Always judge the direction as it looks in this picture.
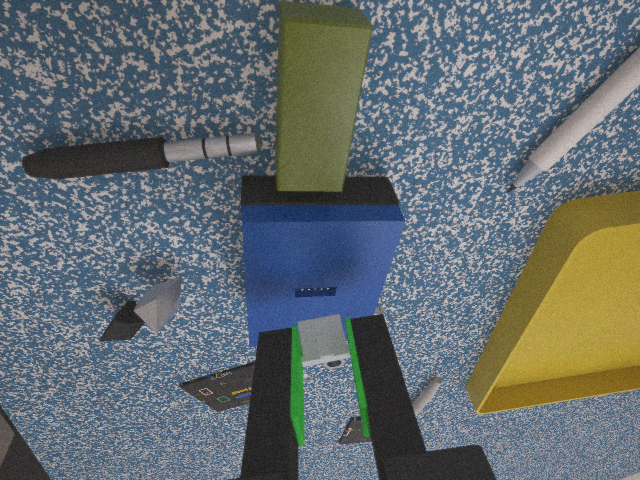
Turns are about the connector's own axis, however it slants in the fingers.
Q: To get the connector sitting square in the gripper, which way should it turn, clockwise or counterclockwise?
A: Counterclockwise
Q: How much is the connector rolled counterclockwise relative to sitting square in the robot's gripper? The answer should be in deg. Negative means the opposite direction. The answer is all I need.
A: -5
